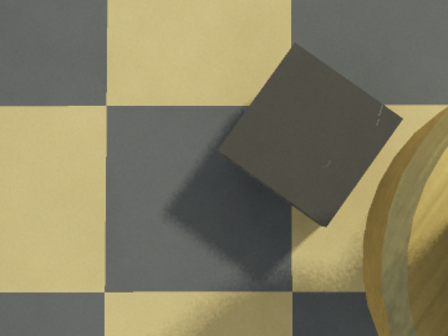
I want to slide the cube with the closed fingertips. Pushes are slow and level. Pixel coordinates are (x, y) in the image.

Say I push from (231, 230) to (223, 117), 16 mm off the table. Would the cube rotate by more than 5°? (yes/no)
yes
